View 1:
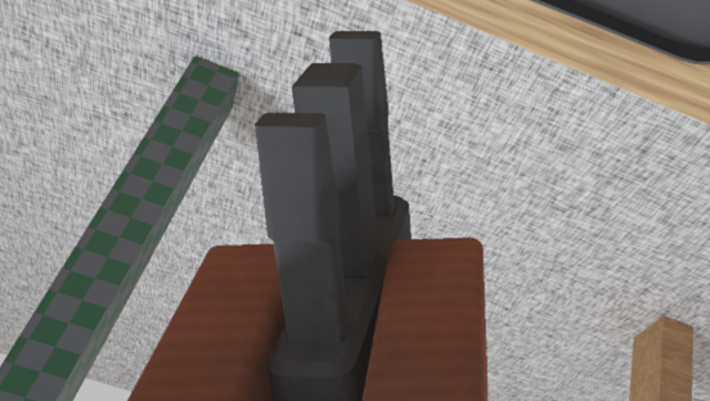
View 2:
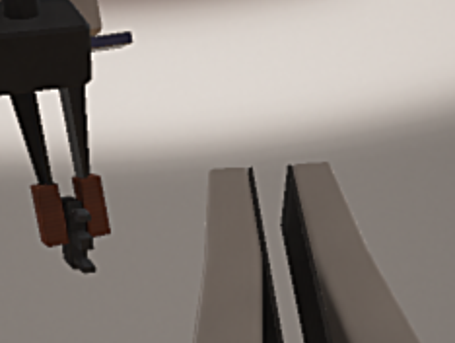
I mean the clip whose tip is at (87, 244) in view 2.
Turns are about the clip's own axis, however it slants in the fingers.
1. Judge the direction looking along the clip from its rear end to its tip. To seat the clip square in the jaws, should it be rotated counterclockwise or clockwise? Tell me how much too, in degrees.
5 degrees clockwise
